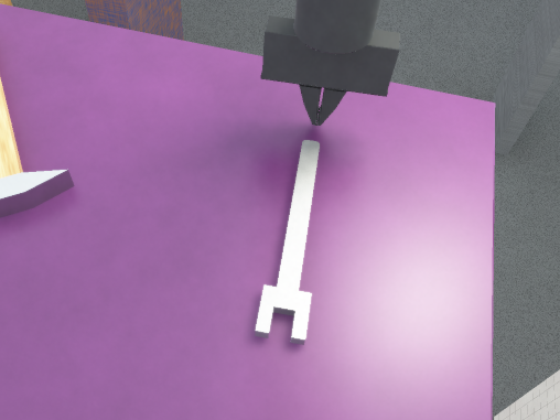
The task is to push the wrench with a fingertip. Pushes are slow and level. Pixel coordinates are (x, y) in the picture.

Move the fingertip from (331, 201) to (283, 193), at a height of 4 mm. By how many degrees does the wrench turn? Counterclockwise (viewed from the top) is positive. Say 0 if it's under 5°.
18
